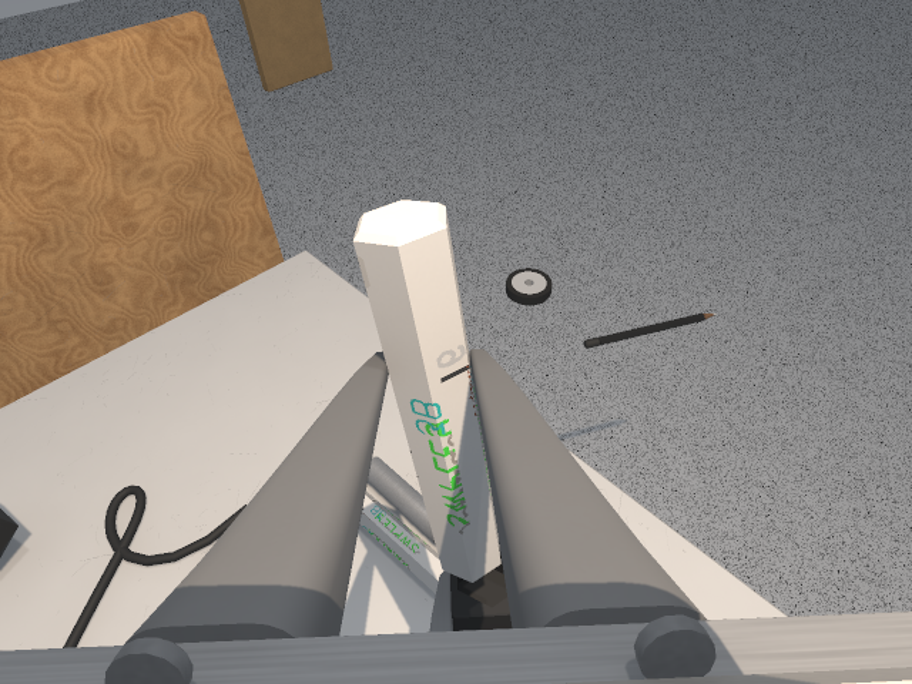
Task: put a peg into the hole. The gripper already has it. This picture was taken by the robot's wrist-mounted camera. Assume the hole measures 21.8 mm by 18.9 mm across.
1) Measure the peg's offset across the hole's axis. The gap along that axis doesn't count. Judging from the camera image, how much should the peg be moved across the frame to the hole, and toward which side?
5.0 mm toward the right
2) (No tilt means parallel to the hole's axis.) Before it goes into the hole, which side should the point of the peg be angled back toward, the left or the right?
It should be angled back toward the left.
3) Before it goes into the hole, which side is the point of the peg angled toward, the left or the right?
It's angled toward the right.
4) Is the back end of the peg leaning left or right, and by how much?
Left, 6°
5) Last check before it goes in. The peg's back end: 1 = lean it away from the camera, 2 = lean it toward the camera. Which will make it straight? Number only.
2
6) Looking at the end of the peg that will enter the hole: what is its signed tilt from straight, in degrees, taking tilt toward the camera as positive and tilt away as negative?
9°
